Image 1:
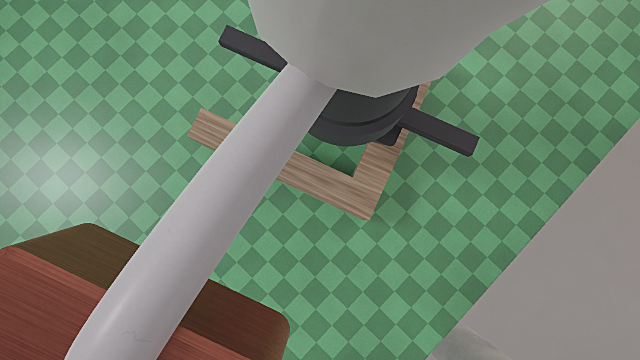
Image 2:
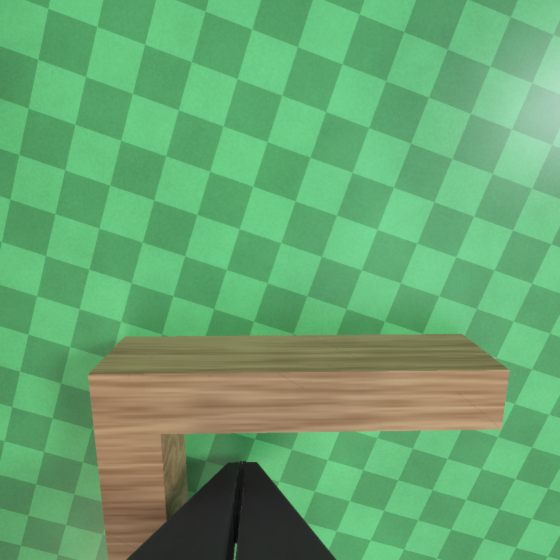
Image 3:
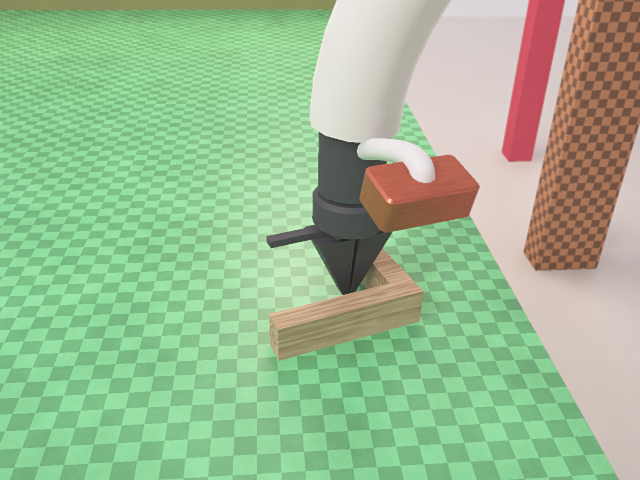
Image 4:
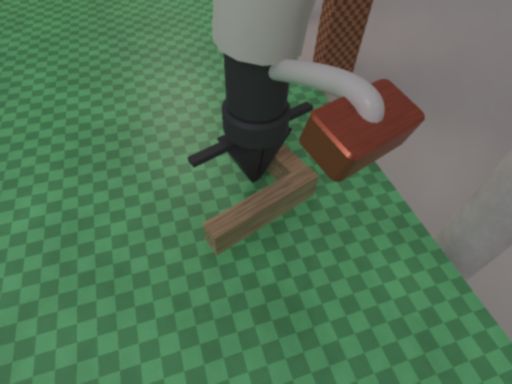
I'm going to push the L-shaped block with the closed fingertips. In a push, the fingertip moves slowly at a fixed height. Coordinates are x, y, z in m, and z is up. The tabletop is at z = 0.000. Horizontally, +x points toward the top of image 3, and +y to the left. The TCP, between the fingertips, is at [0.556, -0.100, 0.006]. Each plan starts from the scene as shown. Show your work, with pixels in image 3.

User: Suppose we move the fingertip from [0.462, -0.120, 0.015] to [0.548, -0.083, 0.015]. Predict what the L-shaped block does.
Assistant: Center of mass: [359, 294]
Path: [382, 364] to [326, 288]
Looking along the push, its line passes 0.021 m left of the center of mass.
Pushing on the left turns it clockwise.
Answer: It slides, and turns clockwise by about 20° (seen from above).

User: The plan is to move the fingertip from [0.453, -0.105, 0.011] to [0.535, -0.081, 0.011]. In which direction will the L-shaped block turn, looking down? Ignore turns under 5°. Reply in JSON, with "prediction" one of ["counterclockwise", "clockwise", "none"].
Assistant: Center of mass: [359, 294]
Path: [359, 376] to [323, 301]
Looking along the push, its line passes 0.029 m left of the center of mass.
Pushing on the left turns it clockwise.
Answer: {"prediction": "clockwise"}

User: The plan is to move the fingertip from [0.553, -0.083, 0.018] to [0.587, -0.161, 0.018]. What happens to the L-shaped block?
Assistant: Center of mass: [359, 294]
Path: [326, 281] to [417, 259]
Looking along the push, its line passes 0.021 m left of the center of mass.
Pushing on the left turns it clockwise.
Answer: It slides, and turns clockwise by about 20° (seen from above).

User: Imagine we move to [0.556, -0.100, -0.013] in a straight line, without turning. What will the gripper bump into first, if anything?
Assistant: Path of the gripper's tip: [346, 291] to [345, 309]
Height above the table: 0.006 m to -0.013 m
After 0.007 m, a finger hits the table at [342, 295].
Answer: The table

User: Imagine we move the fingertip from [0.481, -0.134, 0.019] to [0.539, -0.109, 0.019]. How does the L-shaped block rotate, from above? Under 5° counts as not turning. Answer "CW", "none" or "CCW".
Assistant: Center of mass: [359, 294]
Path: [399, 340] to [359, 291]
Looking along the push, its line passes 0.001 m left of the center of mass.
That leaves almost no lever to turn it.
Answer: none

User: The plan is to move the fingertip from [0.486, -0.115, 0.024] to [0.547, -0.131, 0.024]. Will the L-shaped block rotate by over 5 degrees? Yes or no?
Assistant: Center of mass: [359, 294]
Path: [371, 329] to [386, 279]
Looking along the push, its line passes 0.019 m right of the center of mass.
Pushing on the right turns it counterclockwise.
Answer: Yes
